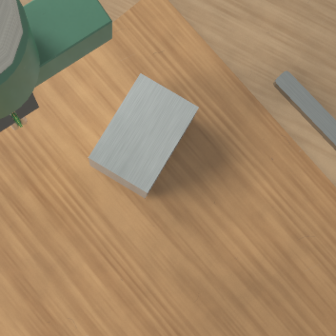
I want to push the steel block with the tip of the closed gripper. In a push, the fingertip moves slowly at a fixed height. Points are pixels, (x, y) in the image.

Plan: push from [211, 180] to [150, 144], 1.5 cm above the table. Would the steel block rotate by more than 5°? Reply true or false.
false
